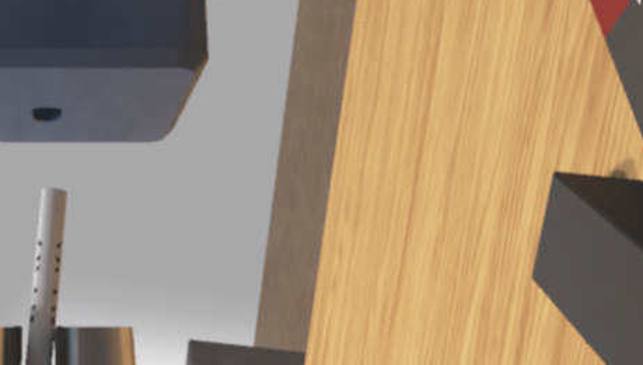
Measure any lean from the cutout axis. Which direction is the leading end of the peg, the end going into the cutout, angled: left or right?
right
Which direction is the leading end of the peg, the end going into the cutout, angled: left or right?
right
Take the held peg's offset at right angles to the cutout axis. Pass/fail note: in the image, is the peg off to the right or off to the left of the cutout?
Off to the right
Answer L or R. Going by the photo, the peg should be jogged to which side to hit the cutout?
L
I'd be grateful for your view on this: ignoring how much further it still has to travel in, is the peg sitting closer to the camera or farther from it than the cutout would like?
farther
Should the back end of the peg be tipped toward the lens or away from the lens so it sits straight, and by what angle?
Away from the lens, 7°
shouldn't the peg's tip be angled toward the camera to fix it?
yes
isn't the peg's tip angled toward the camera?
no
